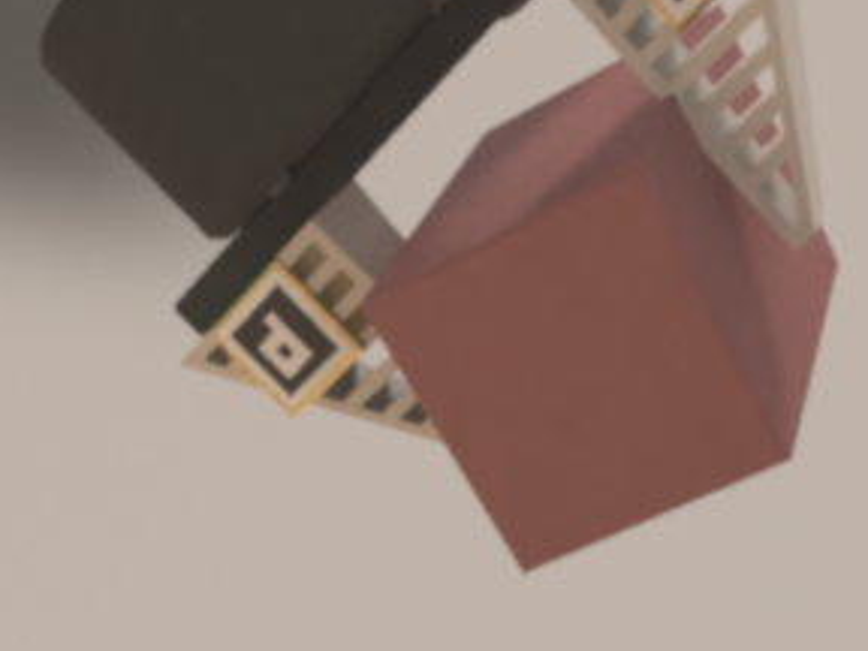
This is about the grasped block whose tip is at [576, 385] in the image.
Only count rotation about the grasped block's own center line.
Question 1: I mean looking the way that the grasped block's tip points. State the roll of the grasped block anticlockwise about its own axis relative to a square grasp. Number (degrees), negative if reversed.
15.8
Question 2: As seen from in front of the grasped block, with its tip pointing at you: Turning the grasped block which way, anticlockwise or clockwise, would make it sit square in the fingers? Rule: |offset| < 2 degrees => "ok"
Anticlockwise
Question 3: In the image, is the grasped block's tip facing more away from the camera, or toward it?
Toward
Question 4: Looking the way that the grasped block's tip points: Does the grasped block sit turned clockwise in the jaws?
No
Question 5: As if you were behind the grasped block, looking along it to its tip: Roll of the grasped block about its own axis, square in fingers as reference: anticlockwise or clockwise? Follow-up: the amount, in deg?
15.8 degrees anticlockwise
